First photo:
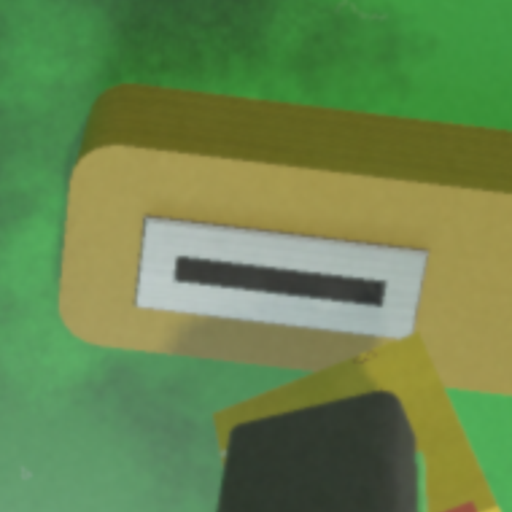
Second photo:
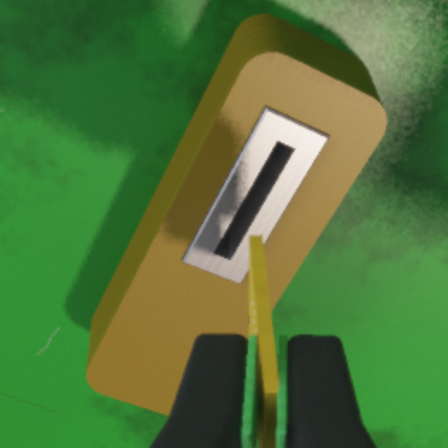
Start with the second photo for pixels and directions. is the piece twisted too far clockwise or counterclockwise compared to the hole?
counterclockwise

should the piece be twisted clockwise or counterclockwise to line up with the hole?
clockwise

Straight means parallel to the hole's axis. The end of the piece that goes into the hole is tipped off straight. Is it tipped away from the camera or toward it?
toward

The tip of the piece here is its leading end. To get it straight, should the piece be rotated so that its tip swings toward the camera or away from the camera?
Away from the camera

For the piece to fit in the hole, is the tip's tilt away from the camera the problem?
No

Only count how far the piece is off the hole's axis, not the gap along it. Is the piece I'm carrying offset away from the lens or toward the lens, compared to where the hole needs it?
It's offset away from the lens.

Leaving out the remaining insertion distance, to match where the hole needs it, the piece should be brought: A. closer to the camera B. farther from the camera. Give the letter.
A

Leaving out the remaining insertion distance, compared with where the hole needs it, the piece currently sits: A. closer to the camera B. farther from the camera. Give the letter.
B

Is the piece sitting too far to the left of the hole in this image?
Yes
